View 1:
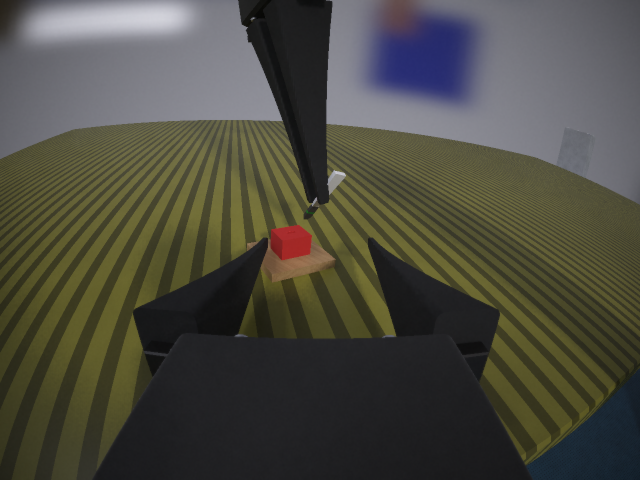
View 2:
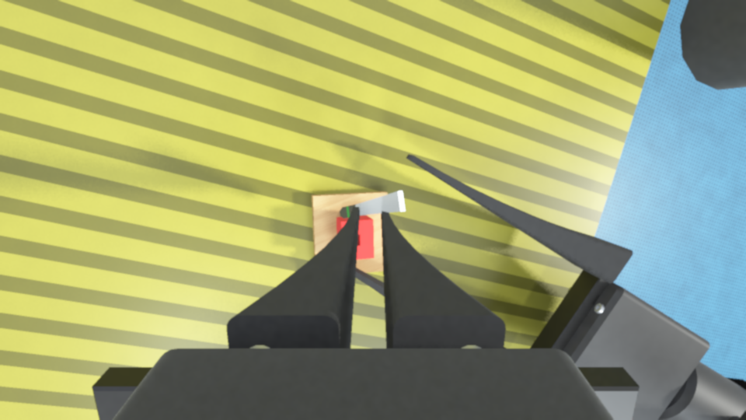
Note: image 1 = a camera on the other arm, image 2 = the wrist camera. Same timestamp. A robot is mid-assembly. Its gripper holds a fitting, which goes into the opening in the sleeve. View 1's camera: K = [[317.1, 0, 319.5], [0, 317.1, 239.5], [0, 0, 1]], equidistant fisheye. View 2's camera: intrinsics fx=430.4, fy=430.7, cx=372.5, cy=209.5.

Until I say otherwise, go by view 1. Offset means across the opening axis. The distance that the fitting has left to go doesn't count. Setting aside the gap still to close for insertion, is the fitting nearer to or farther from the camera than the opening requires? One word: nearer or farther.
farther
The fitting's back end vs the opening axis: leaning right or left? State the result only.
Right
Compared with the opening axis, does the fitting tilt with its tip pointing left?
Yes
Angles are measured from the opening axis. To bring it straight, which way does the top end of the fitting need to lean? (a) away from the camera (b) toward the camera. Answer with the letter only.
a
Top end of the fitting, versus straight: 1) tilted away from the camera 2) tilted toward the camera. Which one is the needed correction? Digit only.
1
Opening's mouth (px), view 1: (291, 232)
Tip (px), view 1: (304, 219)
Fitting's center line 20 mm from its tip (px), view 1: (321, 197)
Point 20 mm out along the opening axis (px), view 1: (293, 200)
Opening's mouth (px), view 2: (357, 240)
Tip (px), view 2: (340, 213)
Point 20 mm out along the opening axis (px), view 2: (368, 250)
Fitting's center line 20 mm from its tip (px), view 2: (368, 207)
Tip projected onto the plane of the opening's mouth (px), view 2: (339, 212)
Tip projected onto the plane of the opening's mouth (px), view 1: (304, 223)
